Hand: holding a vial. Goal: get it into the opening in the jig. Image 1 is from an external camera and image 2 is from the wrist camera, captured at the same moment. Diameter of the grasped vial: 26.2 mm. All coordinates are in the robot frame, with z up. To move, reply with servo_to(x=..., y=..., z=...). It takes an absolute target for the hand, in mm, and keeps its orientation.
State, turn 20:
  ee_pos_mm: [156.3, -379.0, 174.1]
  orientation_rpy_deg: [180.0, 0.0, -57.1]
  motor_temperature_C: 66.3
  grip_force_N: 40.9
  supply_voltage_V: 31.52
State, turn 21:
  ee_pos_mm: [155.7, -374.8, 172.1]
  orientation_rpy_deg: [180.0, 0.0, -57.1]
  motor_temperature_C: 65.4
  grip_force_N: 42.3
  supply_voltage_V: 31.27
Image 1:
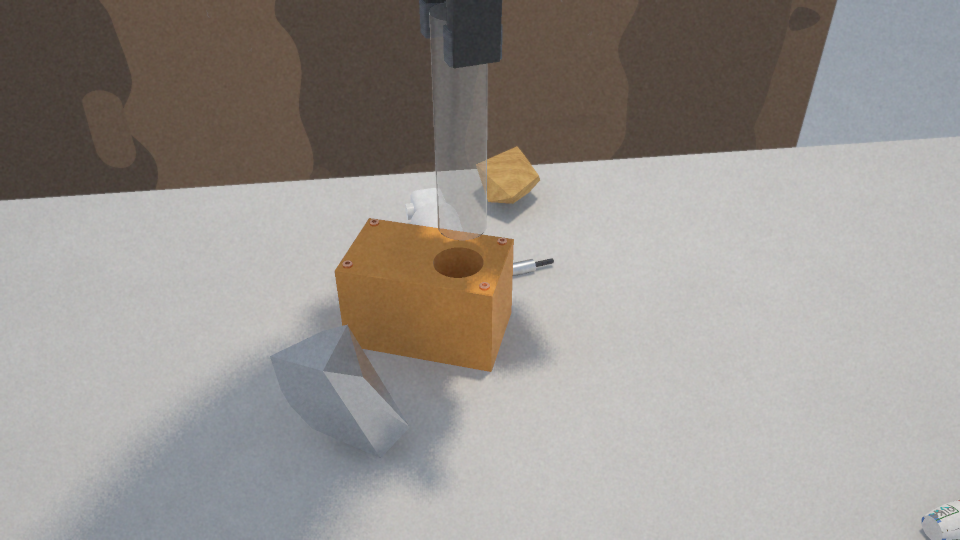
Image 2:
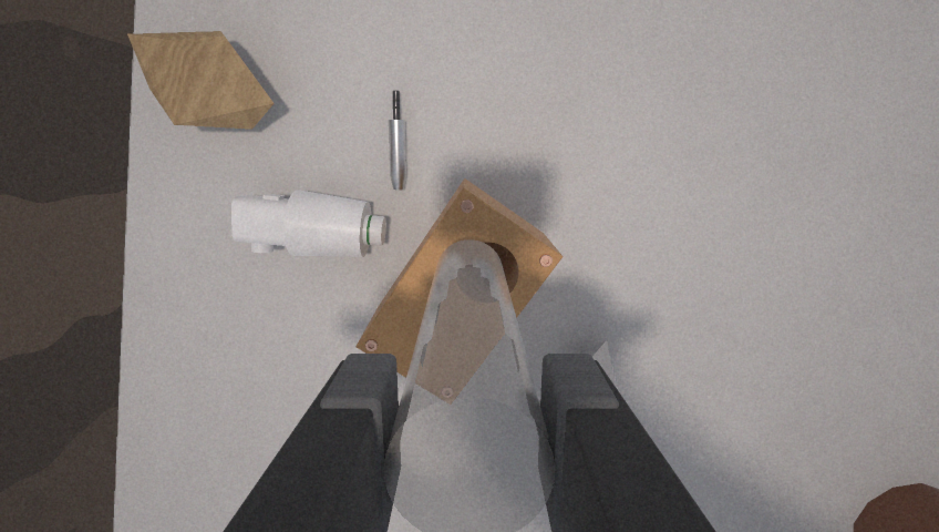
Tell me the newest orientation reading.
[180.0, 0.0, -57.1]

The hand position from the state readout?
[155.7, -374.8, 172.1]

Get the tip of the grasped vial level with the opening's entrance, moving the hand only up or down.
servo_to(x=155.7, y=-374.8, z=155.6)
